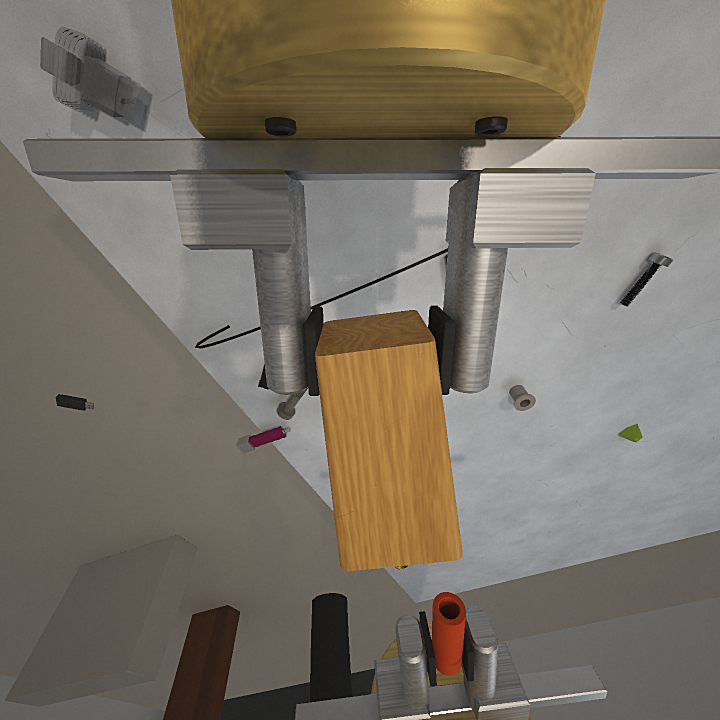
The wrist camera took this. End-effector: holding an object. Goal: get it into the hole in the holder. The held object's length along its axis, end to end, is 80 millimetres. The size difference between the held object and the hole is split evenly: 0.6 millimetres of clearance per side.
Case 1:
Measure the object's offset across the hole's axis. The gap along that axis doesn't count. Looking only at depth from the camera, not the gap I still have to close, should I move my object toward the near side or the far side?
Toward the far side.
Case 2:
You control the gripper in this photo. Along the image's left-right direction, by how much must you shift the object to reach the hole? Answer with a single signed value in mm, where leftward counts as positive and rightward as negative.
-16 mm
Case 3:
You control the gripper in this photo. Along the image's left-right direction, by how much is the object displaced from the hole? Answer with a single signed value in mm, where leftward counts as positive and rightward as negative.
+16 mm
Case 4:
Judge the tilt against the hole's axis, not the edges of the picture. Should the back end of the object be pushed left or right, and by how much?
Right, 4°
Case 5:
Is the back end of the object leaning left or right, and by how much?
Left, 4°
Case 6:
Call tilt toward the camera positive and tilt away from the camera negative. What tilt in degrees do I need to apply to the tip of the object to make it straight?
+2°
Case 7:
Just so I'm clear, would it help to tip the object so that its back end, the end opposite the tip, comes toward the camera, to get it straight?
No
